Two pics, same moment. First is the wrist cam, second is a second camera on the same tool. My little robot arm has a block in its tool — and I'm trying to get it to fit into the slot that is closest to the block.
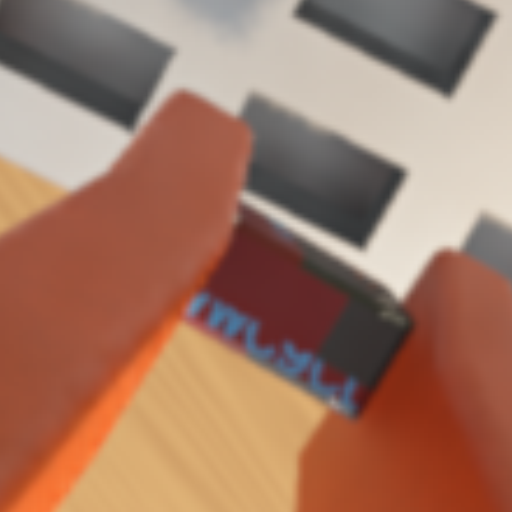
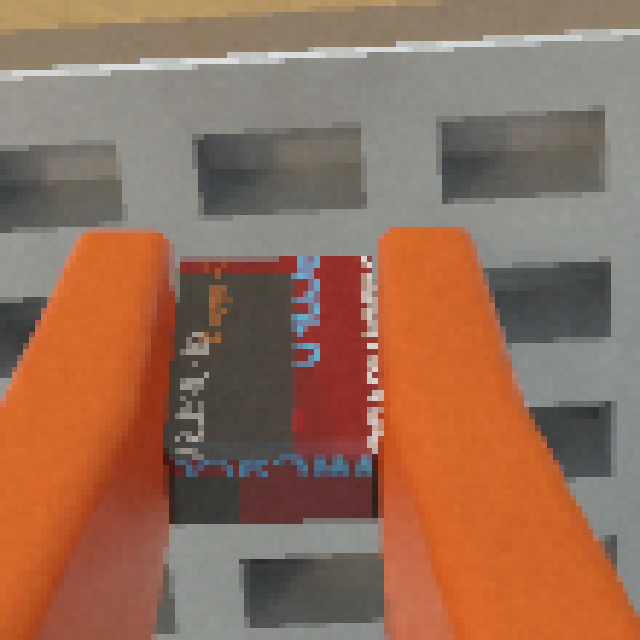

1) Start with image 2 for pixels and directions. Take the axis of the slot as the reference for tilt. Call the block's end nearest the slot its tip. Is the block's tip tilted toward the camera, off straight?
Yes.

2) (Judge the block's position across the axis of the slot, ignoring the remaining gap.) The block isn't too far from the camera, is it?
No, it isn't.

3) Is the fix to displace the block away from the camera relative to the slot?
Yes

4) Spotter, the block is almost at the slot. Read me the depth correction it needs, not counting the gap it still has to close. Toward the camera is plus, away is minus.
-2 mm

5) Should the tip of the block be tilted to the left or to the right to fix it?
The tip should be tilted to the right.

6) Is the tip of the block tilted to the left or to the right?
The tip is tilted to the left.

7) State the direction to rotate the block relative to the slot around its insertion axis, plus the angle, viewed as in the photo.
counterclockwise, 3.5°
